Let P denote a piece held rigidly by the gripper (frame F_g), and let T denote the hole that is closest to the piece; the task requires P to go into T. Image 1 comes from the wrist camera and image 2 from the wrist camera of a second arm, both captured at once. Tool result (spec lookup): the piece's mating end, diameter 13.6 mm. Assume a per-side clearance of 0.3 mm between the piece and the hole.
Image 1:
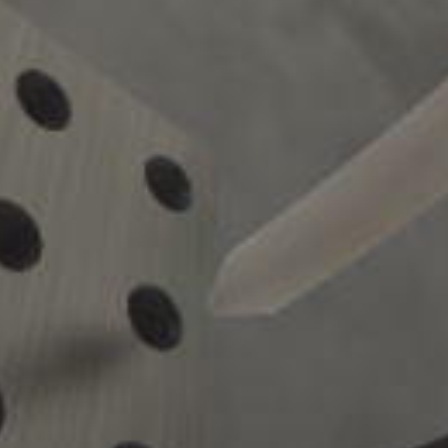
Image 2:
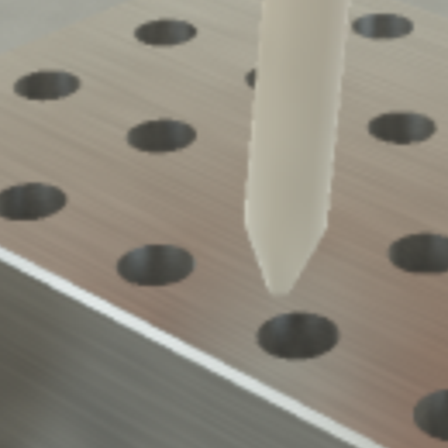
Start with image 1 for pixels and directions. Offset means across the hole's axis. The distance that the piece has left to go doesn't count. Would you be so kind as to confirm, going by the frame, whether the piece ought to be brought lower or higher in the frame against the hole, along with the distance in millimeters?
Higher, 3.0 mm
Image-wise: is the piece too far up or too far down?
Too far down
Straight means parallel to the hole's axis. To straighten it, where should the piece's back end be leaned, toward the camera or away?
It should be leaned away from the camera.
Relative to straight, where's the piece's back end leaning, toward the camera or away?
It's leaning toward the camera.
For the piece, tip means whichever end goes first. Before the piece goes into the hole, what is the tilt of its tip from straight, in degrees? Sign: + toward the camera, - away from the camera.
-7°
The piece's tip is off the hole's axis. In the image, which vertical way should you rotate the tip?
Up
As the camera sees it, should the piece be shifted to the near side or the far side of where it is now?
the near side
